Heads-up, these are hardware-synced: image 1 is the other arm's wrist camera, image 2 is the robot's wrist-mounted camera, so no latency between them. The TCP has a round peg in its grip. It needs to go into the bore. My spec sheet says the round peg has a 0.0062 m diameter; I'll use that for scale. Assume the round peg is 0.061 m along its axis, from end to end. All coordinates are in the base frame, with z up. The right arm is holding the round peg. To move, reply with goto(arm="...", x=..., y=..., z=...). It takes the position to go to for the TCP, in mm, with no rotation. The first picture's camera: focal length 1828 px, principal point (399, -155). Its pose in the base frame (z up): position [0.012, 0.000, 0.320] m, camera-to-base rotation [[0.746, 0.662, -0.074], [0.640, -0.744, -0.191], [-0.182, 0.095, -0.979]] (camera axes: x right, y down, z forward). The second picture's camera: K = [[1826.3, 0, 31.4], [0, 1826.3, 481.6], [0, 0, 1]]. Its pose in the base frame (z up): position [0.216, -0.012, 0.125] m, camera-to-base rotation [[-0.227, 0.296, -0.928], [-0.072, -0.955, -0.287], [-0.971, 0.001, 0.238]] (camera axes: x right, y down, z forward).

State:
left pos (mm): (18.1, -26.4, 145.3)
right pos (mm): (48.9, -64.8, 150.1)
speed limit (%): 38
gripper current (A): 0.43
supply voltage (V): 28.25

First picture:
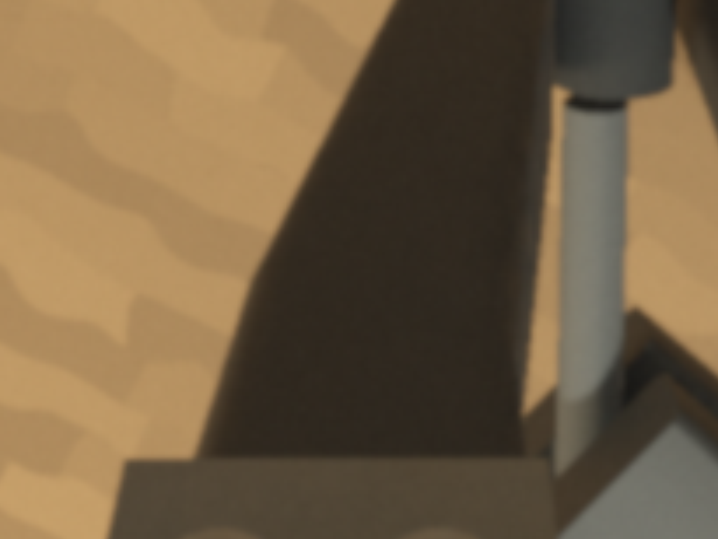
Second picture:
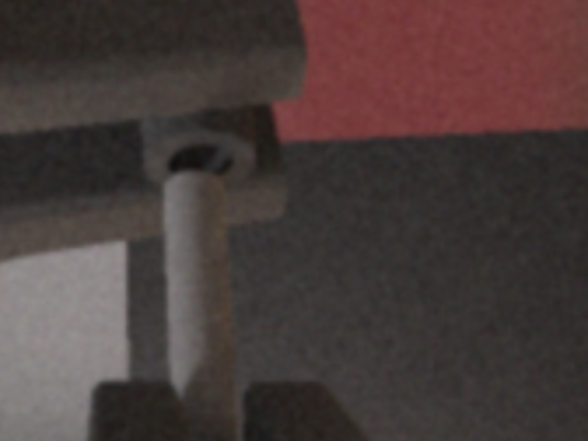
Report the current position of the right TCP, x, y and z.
(48.9, -64.8, 150.1)
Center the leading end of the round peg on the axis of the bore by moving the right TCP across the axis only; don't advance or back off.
goto(arm="right", x=49.9, y=-63.9, z=149.2)
